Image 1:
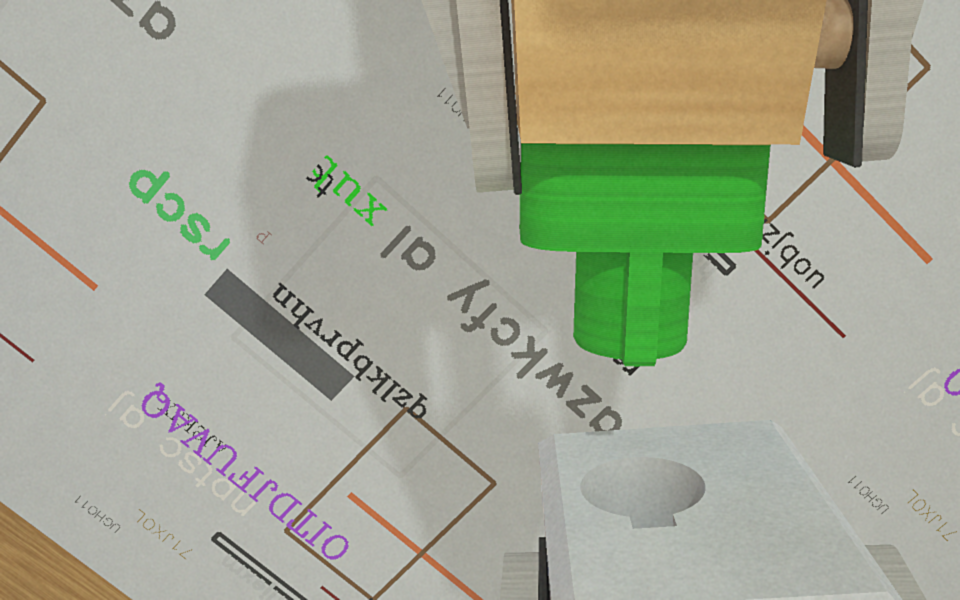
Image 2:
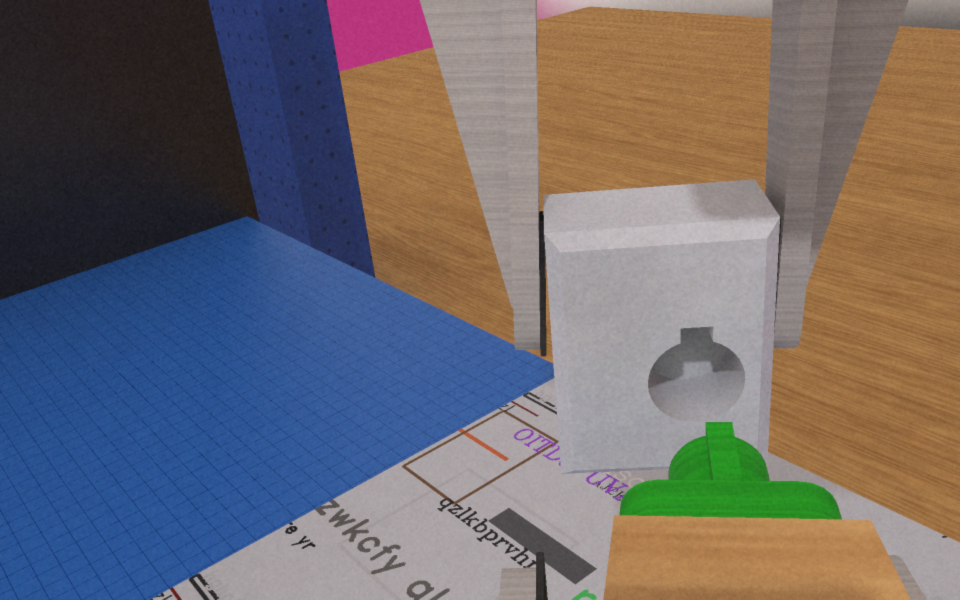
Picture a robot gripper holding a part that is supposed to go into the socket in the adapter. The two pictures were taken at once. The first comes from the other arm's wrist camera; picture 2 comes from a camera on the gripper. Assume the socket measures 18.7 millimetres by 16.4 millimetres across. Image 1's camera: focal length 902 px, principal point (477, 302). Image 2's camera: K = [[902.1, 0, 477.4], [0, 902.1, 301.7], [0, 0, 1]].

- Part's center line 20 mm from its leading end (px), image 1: (637, 191)
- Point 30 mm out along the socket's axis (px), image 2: (730, 493)
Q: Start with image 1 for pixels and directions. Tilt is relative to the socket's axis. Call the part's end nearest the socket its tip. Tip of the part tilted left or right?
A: Left
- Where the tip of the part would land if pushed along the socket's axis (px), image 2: (698, 406)
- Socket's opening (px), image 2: (696, 382)
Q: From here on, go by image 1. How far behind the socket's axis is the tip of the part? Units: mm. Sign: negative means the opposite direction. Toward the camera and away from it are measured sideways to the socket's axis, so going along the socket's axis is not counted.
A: +4.9
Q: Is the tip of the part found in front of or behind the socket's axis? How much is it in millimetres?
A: 4.9 mm behind
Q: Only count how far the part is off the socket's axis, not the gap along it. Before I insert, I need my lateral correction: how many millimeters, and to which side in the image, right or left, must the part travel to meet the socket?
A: 1.0 mm, right
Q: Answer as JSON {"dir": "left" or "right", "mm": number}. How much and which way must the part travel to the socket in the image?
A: {"dir": "right", "mm": 1.0}
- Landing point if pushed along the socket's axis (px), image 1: (634, 467)
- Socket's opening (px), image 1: (642, 485)
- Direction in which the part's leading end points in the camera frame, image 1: [0.00, 0.96, 0.27]
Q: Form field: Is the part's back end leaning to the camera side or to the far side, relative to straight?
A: The back end leans 2° to the far side.
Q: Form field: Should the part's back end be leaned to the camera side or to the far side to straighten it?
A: The back end should be leaned 2° to the camera side.
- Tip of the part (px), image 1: (629, 342)
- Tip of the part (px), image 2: (717, 471)
